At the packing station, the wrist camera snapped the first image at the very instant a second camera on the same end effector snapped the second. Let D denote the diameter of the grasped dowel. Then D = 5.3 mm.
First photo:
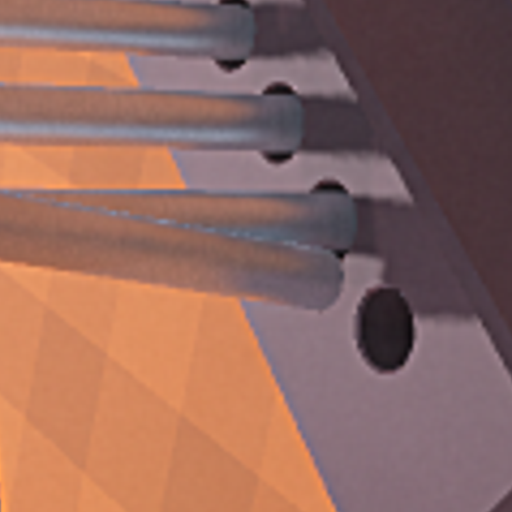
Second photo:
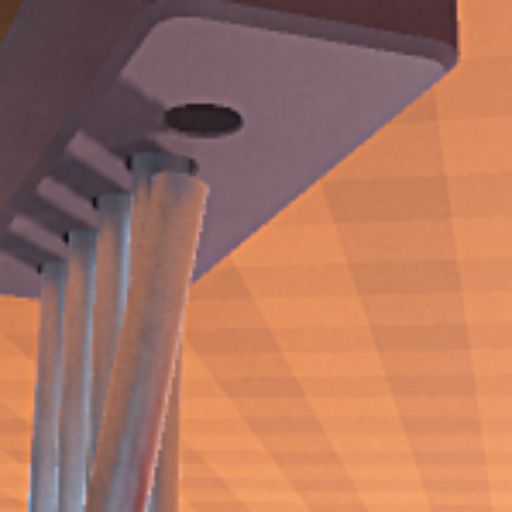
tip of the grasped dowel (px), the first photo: [321, 280]
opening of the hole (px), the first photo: [384, 329]
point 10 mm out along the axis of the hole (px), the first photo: [288, 332]
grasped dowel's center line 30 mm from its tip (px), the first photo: [30, 231]
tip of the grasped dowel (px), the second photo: [179, 183]
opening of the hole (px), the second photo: [201, 121]
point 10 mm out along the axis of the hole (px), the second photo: [199, 226]
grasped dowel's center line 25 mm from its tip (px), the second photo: [127, 450]
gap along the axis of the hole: 4 mm
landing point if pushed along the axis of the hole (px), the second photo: [180, 142]
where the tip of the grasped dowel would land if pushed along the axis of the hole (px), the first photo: [359, 279]
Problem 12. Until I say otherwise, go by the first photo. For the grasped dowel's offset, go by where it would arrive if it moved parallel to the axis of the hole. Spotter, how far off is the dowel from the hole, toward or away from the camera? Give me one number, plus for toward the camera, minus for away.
-3 mm
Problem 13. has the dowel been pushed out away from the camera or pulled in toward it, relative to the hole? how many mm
pushed out away from the camera, 3 mm
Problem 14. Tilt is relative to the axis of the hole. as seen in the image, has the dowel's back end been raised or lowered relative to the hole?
it's been raised.
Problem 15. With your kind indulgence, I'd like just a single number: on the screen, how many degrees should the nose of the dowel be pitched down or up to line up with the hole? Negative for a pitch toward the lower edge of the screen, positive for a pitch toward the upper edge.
+7.6°
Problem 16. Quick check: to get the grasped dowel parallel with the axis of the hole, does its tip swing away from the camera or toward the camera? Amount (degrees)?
toward, 4.8°
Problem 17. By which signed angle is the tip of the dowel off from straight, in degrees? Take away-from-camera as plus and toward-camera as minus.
+4.8°
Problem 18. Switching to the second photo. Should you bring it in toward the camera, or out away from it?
In toward the camera
